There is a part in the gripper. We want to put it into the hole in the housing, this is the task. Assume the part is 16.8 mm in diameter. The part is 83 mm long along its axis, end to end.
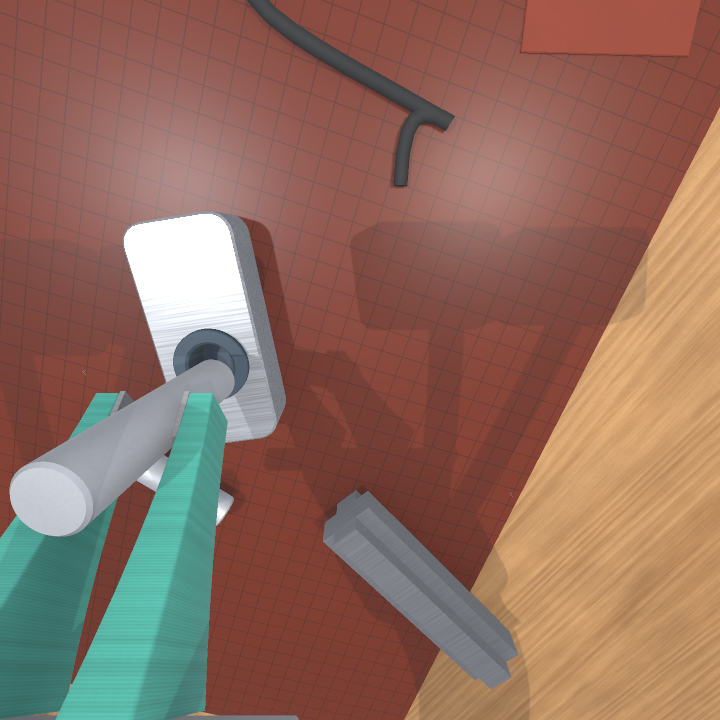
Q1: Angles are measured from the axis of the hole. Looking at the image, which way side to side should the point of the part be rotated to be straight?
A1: Left
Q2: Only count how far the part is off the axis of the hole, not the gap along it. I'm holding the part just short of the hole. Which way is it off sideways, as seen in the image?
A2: Right.
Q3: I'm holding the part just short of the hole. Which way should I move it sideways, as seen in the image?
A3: Left.
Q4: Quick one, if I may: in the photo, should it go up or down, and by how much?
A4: Up, 1.3 mm
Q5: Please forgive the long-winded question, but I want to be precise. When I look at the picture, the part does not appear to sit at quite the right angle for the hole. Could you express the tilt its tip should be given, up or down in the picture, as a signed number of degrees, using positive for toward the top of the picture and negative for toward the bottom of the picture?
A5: +3°
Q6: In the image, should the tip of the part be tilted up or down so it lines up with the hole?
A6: up
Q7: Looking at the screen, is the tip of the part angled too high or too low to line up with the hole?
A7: Too low
